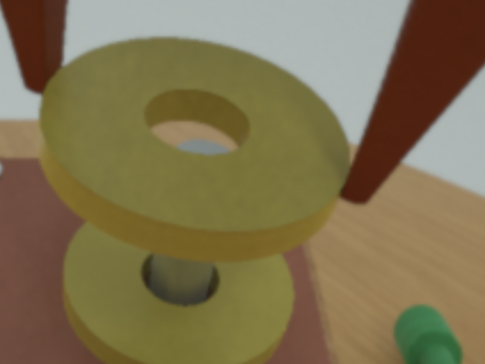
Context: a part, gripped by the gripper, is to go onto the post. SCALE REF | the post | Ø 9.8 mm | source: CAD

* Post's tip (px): (205, 161)
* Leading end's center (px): (191, 152)
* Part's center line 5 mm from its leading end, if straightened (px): (197, 121)
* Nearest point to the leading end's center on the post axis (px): (215, 110)
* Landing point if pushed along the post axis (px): (181, 204)
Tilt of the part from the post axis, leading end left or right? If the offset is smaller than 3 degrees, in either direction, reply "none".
none
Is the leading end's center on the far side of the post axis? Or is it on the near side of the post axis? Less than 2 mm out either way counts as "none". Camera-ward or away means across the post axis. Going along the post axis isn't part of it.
Near side
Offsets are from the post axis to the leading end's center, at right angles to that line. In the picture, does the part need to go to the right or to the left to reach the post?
It needs to go to the right.
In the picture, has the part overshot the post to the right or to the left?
It has overshot to the left.
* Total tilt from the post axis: 0.9 degrees
